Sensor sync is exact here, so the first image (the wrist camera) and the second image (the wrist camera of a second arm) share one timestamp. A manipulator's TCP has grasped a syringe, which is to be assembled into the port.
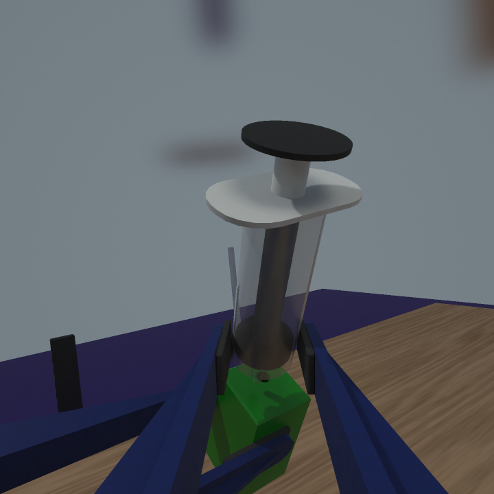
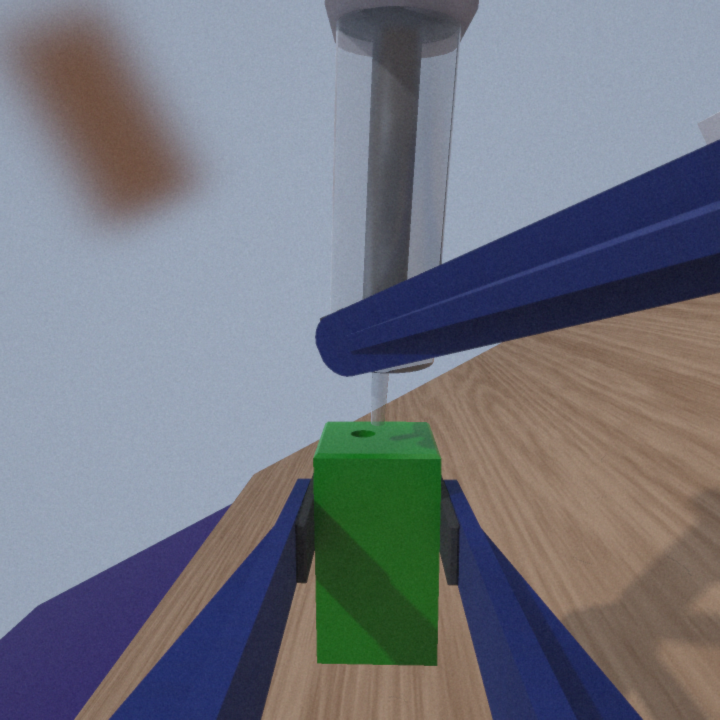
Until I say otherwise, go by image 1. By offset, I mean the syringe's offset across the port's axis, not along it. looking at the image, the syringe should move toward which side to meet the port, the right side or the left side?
the right side
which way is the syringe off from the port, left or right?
left
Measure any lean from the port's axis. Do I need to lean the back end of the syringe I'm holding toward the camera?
No.
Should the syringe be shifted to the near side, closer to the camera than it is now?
No
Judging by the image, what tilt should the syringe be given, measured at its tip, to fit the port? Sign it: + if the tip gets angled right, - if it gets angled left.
-3.3°
